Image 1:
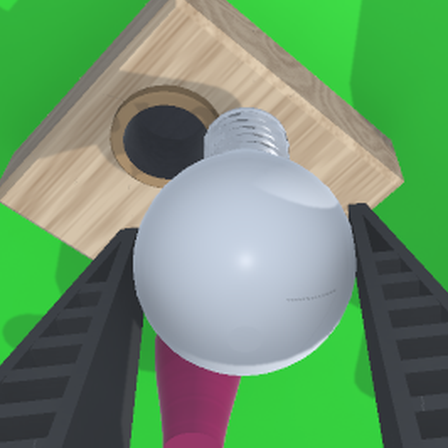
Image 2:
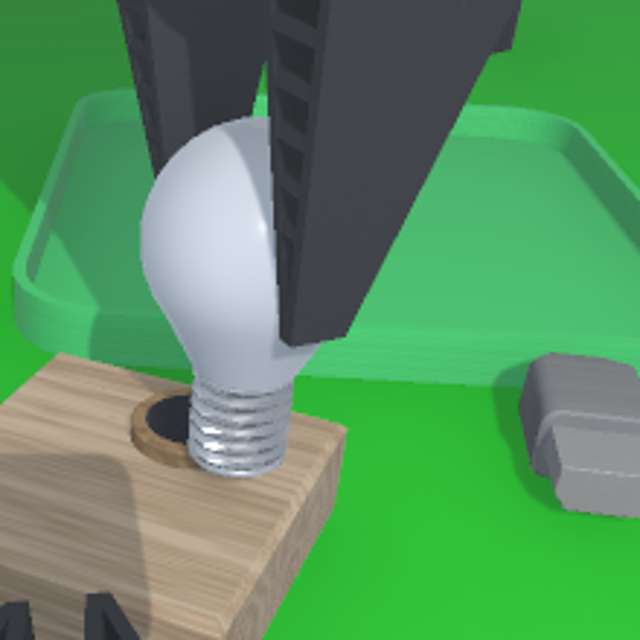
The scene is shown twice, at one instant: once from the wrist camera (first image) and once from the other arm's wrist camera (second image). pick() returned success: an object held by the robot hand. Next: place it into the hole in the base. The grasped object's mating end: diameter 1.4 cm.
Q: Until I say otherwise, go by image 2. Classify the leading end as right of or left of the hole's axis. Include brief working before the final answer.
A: Leading end at (236, 452), hole at (193, 419)
Gap along the axis ≈ 2.4 mm
Pushed straight in, it lands at (235, 466)
Its miss has a component of 45.3 px right
Scale that way ≈ 6.87 px/mm
Offset = 45.3 / 6.87 = 6.6 mm
Answer: Right

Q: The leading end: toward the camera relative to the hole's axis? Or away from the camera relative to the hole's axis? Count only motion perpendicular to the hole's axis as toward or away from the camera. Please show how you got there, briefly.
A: Image 2: leading end at (236, 452), hole at (193, 419)
Image 1: leading end at (246, 142), hole at (166, 143)
Let g be the gap along the axis, d the offset away from image 2's camera, and s the offset to the right in image 2
s ≈ 6.6 mm
In image 2 it looks -4.2 mm out along the axis: 0.85 g + 0.52 d - 0.01 s = -4.2
In image 1 it looks 12.8 mm across the axis (right is positive): -0.98 d + 0.18 s = 12.8
Solving: g = 2.4 mm, d = -11.8 mm
Answer: Toward

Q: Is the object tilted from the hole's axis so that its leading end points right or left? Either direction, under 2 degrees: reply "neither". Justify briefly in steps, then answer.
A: Leading end at (236, 452)
30 mm back along its center line: (256, 249)
If it were straight, that would be at (256, 249)
The difference has a component of 0.0 px left
At about 8.1 px/mm, that's 0.0 / 8.1 = 0.0 mm
Its back end leans asin(0.0 / 30) = 0° that way
Answer: neither

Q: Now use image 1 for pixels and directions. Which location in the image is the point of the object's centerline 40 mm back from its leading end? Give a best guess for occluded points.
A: (245, 307)

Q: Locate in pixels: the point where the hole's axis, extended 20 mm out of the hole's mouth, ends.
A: (154, 211)

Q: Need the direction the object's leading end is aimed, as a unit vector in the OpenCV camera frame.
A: [-0.06, -0.50, 0.86]

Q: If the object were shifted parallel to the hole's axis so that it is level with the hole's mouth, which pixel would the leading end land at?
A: (247, 134)
